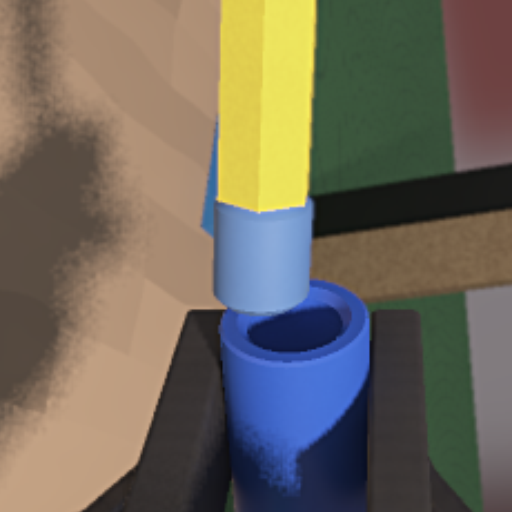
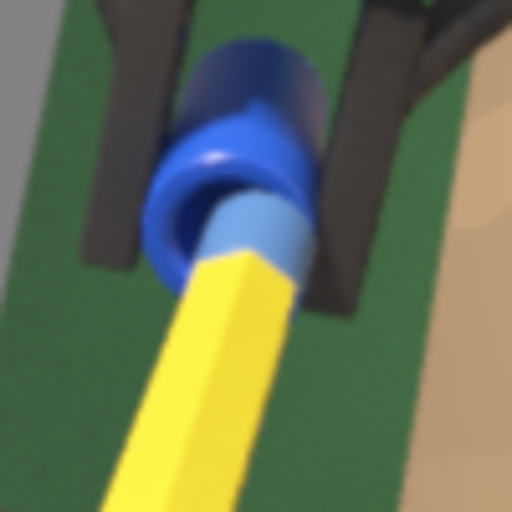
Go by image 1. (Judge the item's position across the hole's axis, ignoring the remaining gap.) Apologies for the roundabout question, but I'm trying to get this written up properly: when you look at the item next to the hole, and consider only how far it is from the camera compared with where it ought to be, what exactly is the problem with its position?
It's too close to the camera

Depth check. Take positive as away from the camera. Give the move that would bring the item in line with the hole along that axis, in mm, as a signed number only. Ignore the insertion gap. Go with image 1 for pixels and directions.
+2

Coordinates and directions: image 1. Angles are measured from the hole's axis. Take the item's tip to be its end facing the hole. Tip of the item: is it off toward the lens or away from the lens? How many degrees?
Toward the lens, 5.5°

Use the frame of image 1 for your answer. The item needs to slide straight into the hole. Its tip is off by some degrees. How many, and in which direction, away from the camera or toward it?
5.5 degrees, toward the camera.

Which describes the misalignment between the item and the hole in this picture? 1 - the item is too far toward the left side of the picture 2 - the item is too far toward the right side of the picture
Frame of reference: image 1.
1

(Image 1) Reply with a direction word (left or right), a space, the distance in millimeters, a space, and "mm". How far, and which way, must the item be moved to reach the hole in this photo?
right 4 mm

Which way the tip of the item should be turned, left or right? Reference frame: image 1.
It should be turned to the right.

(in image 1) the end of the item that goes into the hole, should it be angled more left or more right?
right
